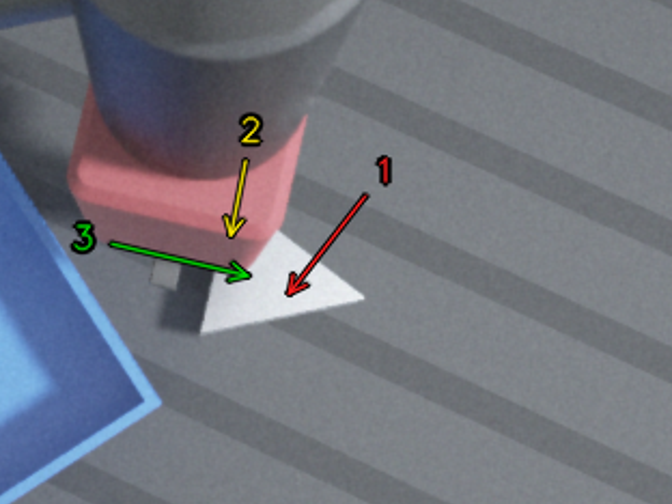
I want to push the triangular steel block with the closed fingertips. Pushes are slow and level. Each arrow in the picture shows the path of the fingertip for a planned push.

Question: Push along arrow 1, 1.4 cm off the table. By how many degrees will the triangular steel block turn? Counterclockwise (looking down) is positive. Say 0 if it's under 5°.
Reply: -34
